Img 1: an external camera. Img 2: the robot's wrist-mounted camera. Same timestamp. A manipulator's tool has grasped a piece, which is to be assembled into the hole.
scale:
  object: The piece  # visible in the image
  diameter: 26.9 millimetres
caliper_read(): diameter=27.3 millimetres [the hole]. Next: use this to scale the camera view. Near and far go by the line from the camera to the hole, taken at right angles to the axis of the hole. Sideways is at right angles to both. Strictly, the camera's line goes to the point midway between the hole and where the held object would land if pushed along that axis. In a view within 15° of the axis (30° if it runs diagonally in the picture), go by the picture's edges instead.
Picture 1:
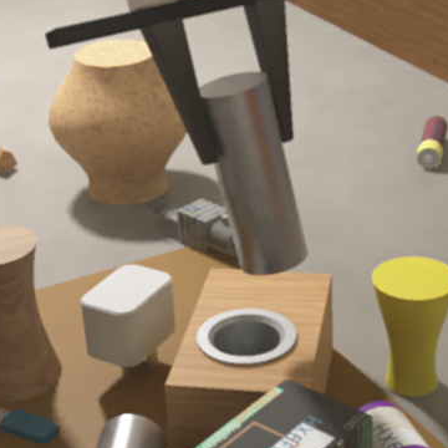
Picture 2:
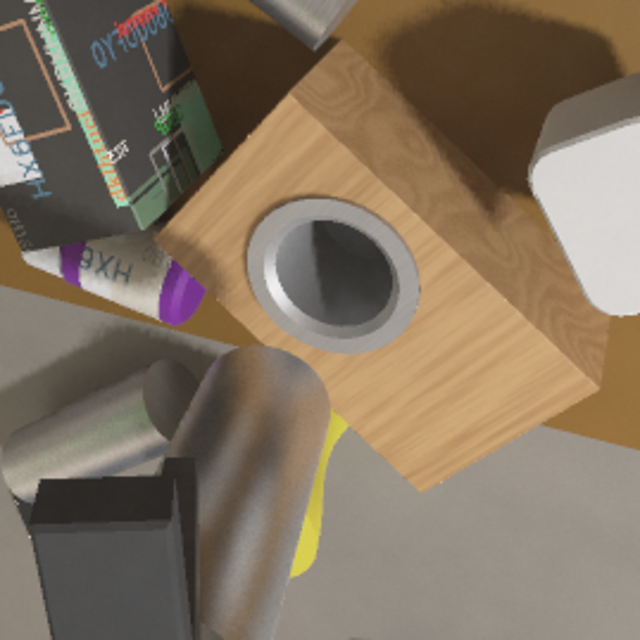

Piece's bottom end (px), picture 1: (274, 259)
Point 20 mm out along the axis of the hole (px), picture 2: (300, 326)
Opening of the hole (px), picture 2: (329, 279)
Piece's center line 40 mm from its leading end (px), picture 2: (216, 530)

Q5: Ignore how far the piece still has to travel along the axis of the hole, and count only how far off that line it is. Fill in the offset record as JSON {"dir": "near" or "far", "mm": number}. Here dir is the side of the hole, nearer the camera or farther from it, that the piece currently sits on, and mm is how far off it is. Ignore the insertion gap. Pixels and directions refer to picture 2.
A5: {"dir": "far", "mm": 12.3}

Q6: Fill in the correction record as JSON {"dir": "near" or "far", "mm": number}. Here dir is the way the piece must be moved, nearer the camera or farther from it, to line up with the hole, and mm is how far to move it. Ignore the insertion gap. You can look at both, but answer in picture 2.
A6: {"dir": "near", "mm": 12.3}
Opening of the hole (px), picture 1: (246, 334)

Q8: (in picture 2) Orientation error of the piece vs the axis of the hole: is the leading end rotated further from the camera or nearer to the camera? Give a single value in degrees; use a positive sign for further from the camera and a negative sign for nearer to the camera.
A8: 10
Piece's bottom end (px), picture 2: (264, 404)

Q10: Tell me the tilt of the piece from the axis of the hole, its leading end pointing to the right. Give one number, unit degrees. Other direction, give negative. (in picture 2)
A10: -6

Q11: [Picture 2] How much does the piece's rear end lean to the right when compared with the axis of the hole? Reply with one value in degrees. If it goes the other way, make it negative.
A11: 6
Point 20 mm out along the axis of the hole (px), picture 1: (244, 291)
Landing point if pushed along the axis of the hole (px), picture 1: (276, 329)
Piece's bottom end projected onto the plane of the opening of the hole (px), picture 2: (315, 321)

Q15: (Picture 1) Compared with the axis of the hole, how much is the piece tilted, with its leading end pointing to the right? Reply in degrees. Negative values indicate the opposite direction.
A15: 11

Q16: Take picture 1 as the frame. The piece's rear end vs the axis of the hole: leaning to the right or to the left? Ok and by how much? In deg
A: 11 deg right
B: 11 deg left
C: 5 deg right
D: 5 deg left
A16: B
